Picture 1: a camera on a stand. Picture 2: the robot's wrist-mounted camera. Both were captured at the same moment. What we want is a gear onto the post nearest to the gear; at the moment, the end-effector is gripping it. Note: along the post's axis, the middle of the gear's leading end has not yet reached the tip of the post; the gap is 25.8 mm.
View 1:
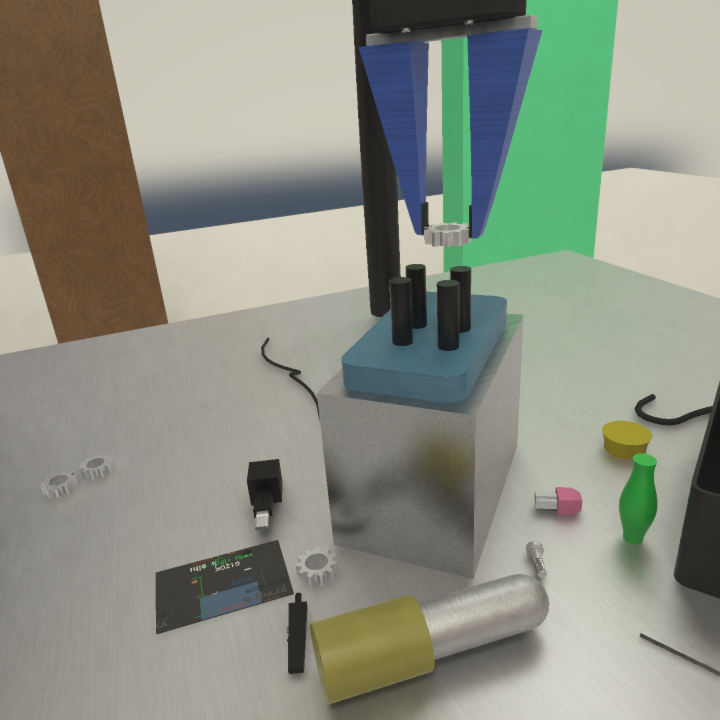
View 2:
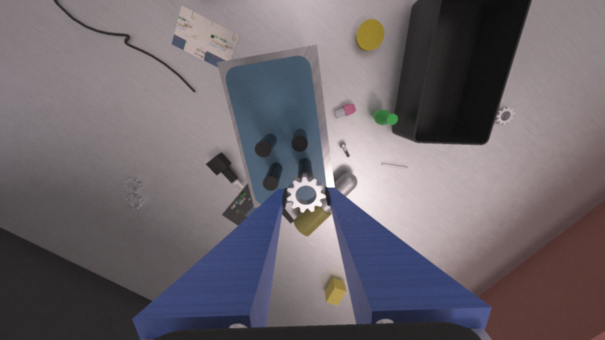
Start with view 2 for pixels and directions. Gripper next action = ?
It's lined up and straight, so slide it straight on.
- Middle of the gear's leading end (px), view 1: x=447, y=241
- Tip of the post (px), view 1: x=447, y=283
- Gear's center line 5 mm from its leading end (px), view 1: x=447, y=233
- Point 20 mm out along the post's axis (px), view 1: x=447, y=250
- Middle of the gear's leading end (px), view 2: x=305, y=190
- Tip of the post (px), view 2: x=305, y=178
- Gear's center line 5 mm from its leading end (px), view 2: x=305, y=193
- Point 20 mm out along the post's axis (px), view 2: x=305, y=187
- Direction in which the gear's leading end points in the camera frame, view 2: [0.00, -0.31, 0.95]
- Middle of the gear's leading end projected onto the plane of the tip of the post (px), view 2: x=305, y=178
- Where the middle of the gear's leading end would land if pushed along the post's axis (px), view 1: x=447, y=283
